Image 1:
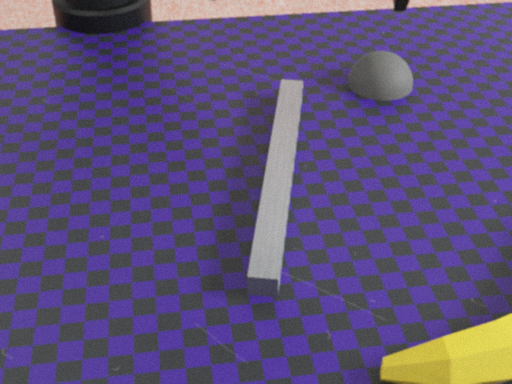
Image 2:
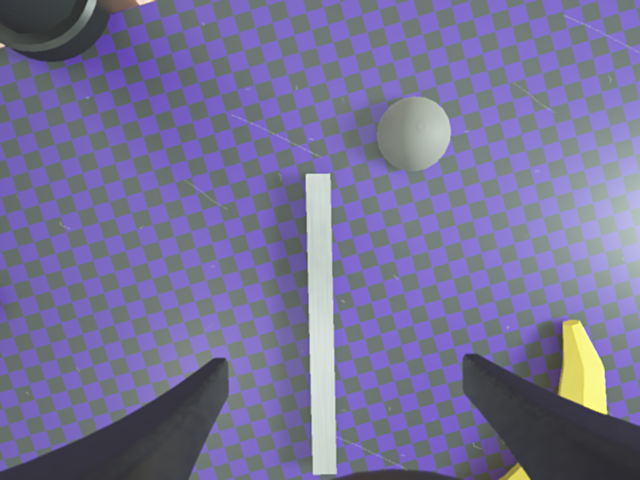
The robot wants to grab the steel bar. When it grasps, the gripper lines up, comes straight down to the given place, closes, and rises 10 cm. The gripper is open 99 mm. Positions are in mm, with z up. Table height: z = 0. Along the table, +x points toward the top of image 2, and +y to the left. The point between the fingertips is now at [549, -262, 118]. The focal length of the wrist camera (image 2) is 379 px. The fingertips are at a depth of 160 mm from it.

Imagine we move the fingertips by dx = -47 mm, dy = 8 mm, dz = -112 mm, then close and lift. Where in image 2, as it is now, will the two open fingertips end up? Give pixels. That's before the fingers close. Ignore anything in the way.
[254, 375] and [391, 373]

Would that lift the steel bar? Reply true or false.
true
